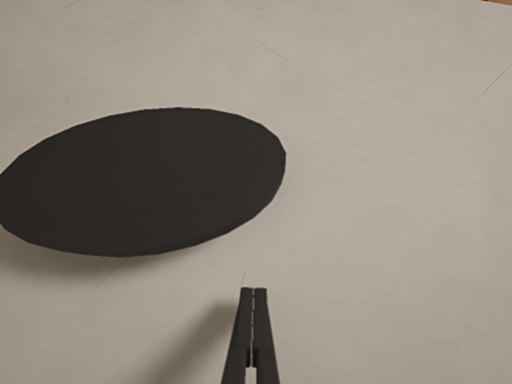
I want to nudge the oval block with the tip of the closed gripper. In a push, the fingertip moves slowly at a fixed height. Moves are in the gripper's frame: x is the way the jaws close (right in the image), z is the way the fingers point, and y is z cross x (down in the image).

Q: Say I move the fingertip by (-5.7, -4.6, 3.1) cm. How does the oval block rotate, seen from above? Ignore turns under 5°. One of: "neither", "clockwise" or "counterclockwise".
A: neither

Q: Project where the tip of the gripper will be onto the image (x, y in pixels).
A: (157, 186)

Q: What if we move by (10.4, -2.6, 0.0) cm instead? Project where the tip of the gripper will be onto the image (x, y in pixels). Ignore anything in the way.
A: (479, 255)
